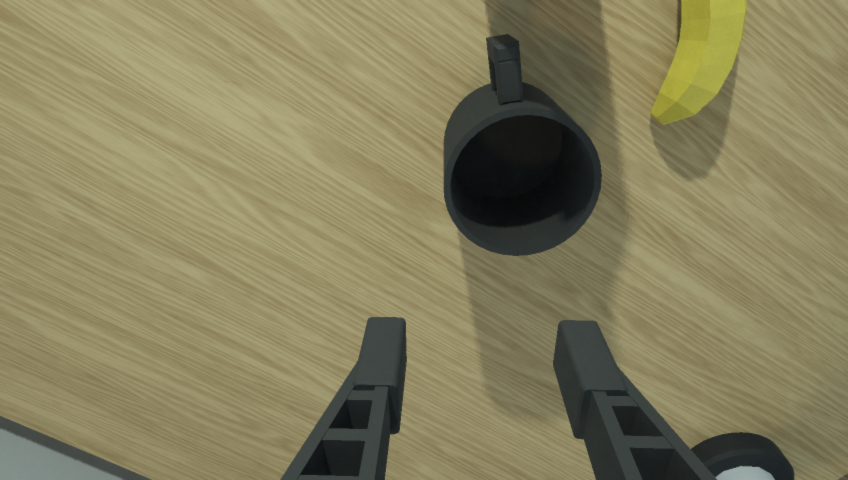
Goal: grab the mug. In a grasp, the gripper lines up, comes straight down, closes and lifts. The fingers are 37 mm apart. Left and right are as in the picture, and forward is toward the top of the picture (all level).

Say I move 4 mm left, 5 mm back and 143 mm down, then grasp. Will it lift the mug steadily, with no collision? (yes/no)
yes

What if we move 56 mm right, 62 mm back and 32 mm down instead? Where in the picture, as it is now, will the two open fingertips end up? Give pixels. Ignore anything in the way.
[571, 427] and [675, 429]

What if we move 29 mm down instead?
[412, 281] and [536, 283]

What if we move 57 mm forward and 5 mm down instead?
[404, 104] and [581, 104]

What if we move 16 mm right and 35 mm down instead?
[465, 272] and [585, 273]

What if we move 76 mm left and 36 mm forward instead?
[66, 201] and [229, 203]

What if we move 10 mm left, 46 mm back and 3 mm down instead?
[377, 458] and [502, 461]

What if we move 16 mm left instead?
[344, 339] and [491, 342]

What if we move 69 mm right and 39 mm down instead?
[630, 268] and [749, 269]
